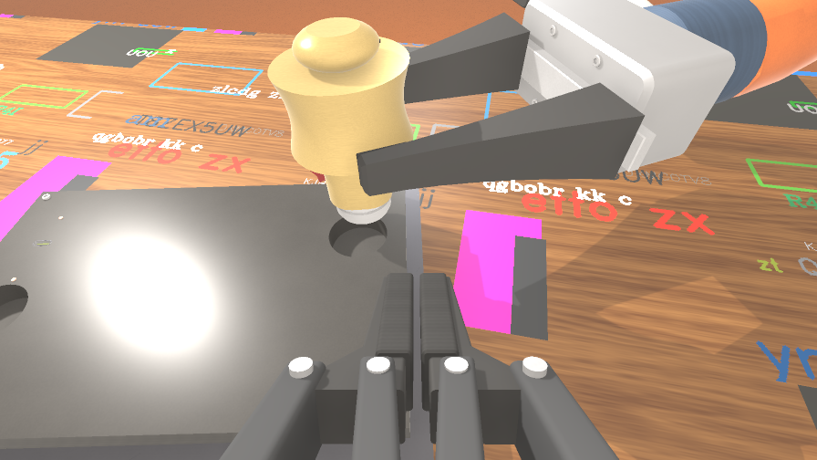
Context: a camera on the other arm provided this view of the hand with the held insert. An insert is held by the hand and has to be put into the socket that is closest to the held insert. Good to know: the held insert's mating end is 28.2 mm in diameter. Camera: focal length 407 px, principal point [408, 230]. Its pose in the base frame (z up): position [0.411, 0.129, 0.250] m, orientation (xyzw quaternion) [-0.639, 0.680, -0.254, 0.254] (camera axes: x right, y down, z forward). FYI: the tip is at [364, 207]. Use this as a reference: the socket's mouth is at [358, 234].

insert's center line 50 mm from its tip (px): [349, 122]
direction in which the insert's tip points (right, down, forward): [0.05, 0.70, 0.71]
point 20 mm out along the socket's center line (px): [353, 207]
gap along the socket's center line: 11.8 mm
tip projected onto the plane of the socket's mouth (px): [366, 222]

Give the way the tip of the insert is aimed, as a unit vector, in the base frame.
[-0.04, -0.03, -1.00]

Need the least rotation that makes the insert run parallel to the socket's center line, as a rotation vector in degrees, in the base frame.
[2, -2, 0]

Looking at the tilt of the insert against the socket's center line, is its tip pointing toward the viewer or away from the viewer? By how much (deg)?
toward, 2.6 deg

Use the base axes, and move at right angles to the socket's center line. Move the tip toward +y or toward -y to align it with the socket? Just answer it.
+y

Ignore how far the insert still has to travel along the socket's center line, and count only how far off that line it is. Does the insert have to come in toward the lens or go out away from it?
in

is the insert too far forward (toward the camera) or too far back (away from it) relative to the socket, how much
too far back, 7.3 mm

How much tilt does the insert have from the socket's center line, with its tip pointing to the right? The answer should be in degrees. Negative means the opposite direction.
1.4
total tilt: 2.9 deg
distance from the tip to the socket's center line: 9.2 mm
